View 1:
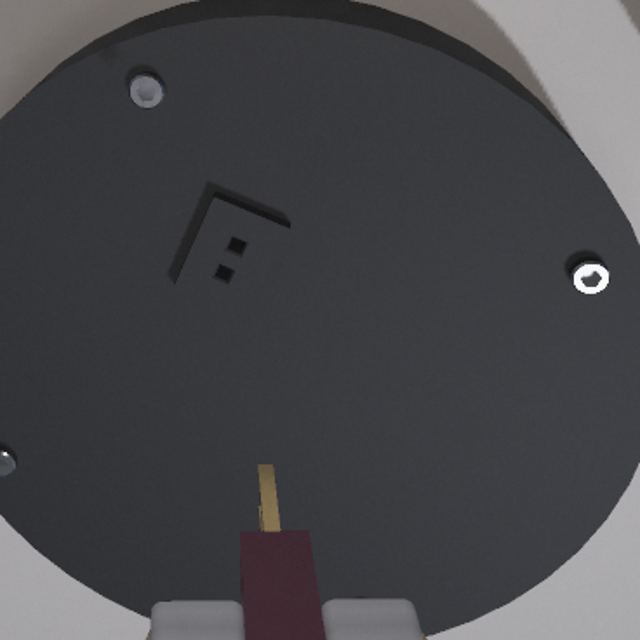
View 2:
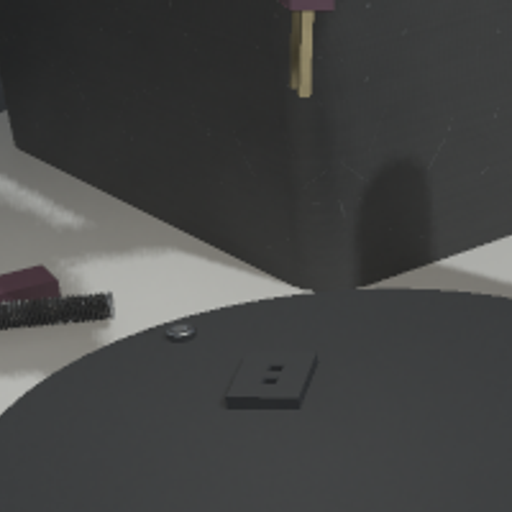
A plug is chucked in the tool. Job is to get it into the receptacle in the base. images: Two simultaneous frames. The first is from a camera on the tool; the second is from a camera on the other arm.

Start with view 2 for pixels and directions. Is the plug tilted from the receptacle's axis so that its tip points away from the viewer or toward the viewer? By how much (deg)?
3° toward
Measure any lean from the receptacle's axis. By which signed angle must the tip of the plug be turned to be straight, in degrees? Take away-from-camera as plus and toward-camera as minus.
+3°
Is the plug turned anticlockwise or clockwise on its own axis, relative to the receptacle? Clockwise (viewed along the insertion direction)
anticlockwise
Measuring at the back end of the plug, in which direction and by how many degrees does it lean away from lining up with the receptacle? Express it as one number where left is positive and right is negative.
-7°
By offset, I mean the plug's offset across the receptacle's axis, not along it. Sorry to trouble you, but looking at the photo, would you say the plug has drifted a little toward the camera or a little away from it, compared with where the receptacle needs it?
toward
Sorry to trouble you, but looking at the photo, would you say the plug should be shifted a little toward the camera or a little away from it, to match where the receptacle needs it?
away
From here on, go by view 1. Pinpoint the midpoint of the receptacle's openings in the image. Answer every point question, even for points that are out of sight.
[229, 260]
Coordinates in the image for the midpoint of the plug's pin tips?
[265, 491]
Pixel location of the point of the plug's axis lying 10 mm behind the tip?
[273, 569]
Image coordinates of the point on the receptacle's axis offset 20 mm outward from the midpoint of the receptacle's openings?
[214, 335]
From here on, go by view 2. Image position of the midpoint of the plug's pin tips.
[299, 91]
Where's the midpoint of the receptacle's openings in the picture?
[272, 373]
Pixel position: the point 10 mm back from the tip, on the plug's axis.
[302, 13]
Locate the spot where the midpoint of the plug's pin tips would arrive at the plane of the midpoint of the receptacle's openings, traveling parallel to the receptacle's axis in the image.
[323, 372]
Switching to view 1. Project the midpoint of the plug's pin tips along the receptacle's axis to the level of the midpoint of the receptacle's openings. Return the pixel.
[283, 280]
